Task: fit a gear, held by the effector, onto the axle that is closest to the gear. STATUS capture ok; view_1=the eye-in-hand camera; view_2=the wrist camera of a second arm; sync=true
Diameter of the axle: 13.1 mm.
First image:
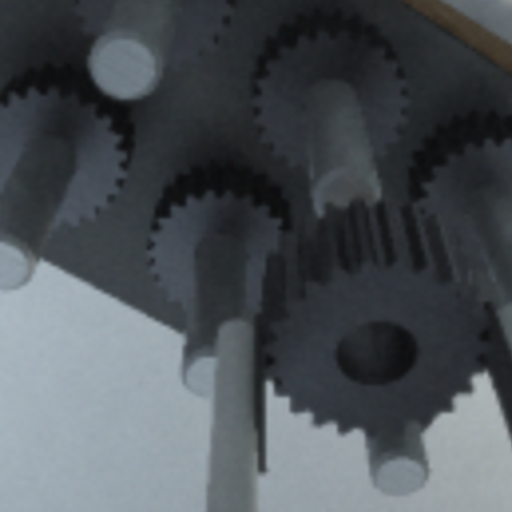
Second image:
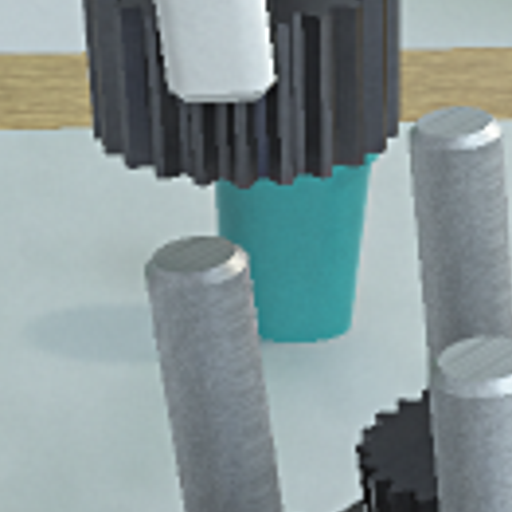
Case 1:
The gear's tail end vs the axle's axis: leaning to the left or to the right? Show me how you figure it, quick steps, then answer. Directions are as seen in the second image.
Leading end at (247, 123)
10 mm back along its center line: (244, 42)
If it were straight, that would be at (236, 42)
The difference has a component of 7.6 px to the right
At about 8.46 px/mm, that's 7.6 / 8.46 = 0.9 mm
Its tail end leans asin(0.9 / 10) = 5° that way, so its leading end points to the left
=> Right
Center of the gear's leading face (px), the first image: (365, 283)
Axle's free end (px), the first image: (347, 201)
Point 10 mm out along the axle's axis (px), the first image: (352, 226)
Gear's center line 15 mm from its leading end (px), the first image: (374, 338)
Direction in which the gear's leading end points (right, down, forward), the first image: [-0.02, -0.50, 0.87]
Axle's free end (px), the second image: (194, 254)
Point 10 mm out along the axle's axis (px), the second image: (182, 178)
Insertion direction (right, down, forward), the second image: [0.08, 0.81, 0.58]
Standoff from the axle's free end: 16.0 mm
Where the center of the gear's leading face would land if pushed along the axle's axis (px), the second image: (263, 246)
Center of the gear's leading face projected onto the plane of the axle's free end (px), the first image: (357, 240)

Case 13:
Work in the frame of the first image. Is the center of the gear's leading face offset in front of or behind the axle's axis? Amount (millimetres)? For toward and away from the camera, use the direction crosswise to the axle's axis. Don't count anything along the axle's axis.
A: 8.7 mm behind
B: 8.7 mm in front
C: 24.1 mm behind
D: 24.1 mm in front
A

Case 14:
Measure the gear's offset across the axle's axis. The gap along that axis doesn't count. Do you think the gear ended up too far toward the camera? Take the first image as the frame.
No
